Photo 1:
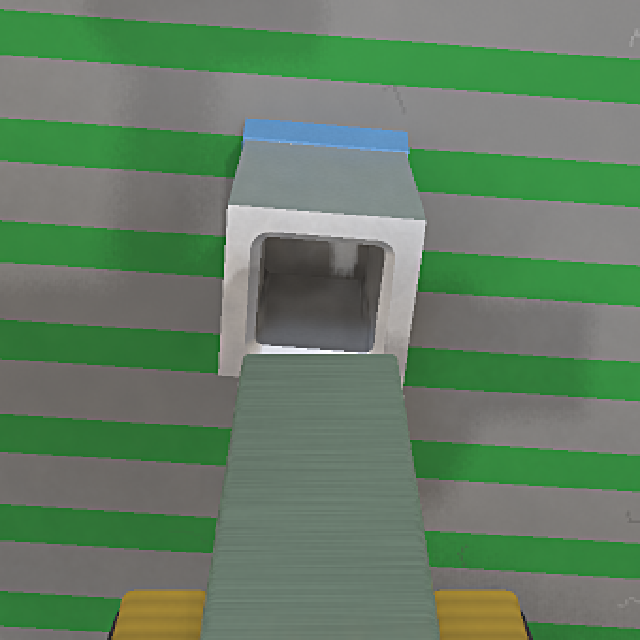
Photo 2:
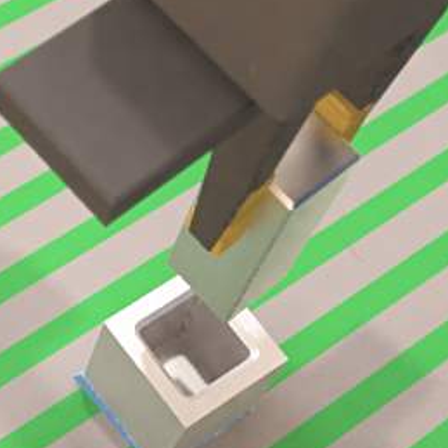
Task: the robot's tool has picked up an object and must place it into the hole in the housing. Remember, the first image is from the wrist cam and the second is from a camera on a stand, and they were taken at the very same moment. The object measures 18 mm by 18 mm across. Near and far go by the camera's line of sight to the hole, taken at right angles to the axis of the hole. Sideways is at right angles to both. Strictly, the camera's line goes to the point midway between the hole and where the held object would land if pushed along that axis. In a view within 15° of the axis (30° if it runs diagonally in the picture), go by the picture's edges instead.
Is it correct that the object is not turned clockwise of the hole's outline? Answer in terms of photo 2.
Yes
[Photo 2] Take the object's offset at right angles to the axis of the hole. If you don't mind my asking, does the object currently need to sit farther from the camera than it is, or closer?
closer
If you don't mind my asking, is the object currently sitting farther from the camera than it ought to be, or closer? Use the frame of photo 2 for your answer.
farther
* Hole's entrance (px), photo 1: [318, 301]
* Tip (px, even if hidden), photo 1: [319, 414]
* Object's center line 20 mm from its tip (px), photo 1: [319, 537]
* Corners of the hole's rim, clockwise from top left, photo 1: [261, 240], [387, 250], [373, 358], [253, 349]
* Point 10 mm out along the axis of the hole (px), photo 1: [318, 334]
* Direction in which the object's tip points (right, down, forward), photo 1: [0.00, -0.36, 0.93]
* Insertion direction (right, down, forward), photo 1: [0.00, -0.36, 0.93]
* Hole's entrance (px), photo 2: [196, 340]
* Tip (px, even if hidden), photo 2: [224, 270]
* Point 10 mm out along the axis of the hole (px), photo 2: [206, 322]
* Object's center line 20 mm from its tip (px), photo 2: [249, 223]
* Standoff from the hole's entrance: 32 mm
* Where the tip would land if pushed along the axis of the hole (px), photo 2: [190, 333]
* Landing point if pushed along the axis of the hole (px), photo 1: [319, 288]
